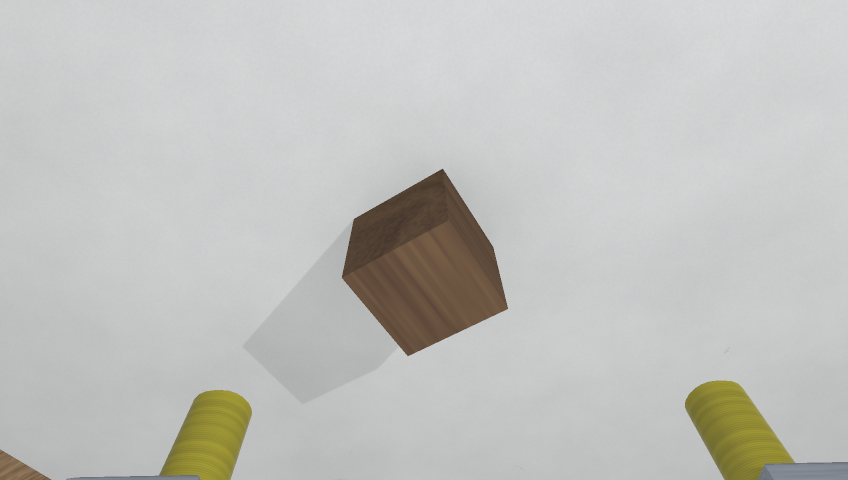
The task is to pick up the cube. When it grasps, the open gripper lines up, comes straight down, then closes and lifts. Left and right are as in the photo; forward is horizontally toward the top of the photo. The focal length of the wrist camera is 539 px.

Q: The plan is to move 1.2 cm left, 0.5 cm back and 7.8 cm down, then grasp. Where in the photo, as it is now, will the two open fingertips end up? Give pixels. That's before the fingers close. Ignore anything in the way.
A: (278, 245) and (551, 240)

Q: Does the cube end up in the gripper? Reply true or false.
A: true

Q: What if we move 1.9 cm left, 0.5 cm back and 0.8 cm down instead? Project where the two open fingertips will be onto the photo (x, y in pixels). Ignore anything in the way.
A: (185, 394) and (585, 387)

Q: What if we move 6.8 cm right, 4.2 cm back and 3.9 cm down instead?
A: (515, 403) and (809, 397)

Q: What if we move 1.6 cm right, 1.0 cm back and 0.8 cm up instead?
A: (322, 466) and (757, 457)
